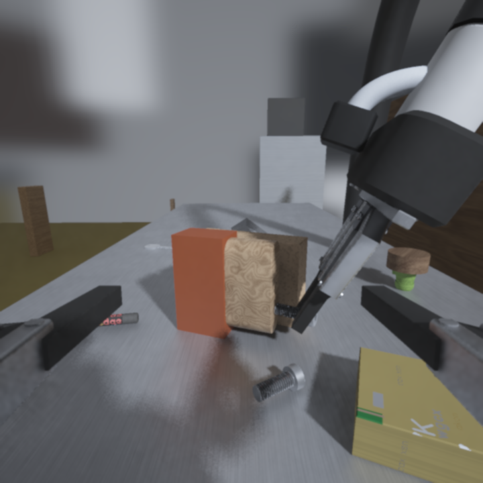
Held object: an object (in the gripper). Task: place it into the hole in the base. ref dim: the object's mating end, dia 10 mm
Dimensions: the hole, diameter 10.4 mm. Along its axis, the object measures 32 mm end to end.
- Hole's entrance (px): [275, 288]
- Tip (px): [276, 308]
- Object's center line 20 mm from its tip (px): [299, 313]
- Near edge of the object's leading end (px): [274, 308]
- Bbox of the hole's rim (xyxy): [274, 281, 277, 294]
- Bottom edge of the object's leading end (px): [275, 314]
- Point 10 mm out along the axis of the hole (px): [287, 289]
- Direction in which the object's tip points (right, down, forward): [-0.88, -0.11, 0.46]
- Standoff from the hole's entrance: 1.2 mm
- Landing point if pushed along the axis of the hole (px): [274, 308]
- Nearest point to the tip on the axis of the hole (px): [277, 288]

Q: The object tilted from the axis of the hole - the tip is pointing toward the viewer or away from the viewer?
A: Away

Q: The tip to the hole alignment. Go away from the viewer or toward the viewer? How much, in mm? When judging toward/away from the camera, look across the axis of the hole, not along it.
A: Can't tell exactly from this view: somewhere between 15.0 mm toward and 1.0 mm away. I'd look again from closer, or from another side.
